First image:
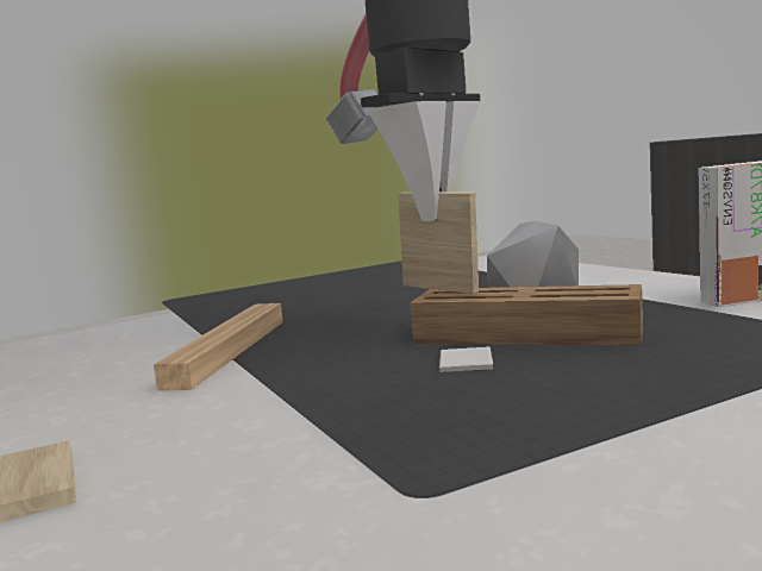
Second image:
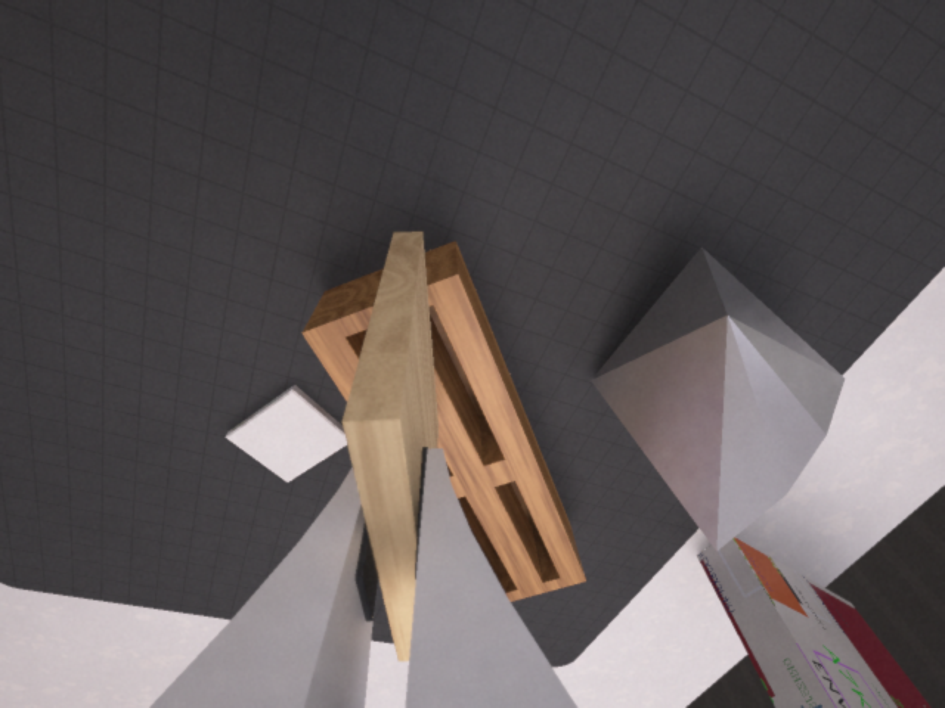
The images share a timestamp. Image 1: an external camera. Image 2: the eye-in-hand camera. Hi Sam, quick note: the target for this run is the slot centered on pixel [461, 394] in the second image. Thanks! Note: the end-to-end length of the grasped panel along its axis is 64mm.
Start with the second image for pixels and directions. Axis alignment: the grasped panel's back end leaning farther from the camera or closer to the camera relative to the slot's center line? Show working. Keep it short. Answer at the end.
If it were straight, the grasped panel would be seen about 29° from end-on
It's seen about 32° from end-on
Its back end leans 32 - 29 = 3° farther from the camera, so its leading end points closer to the camera
=> Farther
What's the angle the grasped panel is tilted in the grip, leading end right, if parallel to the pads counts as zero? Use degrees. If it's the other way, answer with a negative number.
0
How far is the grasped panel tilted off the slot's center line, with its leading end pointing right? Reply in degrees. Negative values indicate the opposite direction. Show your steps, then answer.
Leading end at [419, 340]
50 mm back along its center line: [405, 492]
If it were straight, that would be at [405, 483]
The difference has a component of 0.4 px left
At about 5.93 px/mm, that's 0.4 / 5.93 = 0.1 mm
Its back end leans asin(0.1 / 50) = 0° that way
=> 0
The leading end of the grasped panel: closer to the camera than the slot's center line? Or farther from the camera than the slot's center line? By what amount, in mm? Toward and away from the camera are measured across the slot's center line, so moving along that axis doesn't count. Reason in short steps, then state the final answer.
The second image: leading end at [419, 340], slot at [461, 394]
The first image: leading end at [439, 288], slot at [474, 291]
Let g be the gap along the axis, d the offset away from the second image's camera, and s the offset to the right in the second image
s ≈ -11.6 mm
In the second image it looks -14.8 mm out along the axis: 0.58 g + 0.81 d + 0.06 s = -14.8
In the first image it looks 3.4 mm out along the axis: 0.98 g - 0.12 d + 0.15 s = 3.4
Solving: g = 2.9 mm, d = -19.5 mm
=> 19.5 mm closer
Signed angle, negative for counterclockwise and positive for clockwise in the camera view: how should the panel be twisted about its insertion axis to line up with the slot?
-19°
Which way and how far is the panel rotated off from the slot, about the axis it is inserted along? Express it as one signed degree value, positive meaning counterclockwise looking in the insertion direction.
-19°
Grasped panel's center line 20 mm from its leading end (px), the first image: [438, 259]
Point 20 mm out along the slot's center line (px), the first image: [472, 261]
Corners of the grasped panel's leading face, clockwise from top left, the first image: [403, 286], [409, 284], [478, 291], [473, 293]
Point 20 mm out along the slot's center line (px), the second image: [463, 441]
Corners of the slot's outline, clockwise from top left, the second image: [407, 314], [433, 305], [505, 459], [483, 466]
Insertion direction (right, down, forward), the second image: [-0.06, -0.52, 0.85]
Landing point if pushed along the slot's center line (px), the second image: [419, 334]
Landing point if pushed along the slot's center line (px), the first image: [440, 293]
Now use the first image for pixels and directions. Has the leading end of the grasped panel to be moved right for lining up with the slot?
Yes
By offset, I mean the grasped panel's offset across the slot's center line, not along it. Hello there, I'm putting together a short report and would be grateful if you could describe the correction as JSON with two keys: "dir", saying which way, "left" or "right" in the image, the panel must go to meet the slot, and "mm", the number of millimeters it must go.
{"dir": "right", "mm": 22.5}
